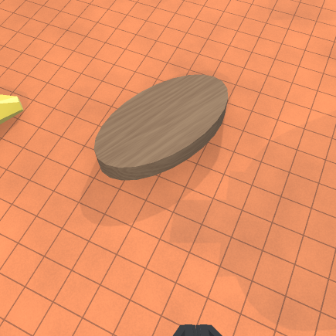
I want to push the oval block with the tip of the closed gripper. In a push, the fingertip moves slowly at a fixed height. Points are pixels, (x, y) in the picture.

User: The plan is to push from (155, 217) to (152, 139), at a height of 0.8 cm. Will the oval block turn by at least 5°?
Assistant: Yes
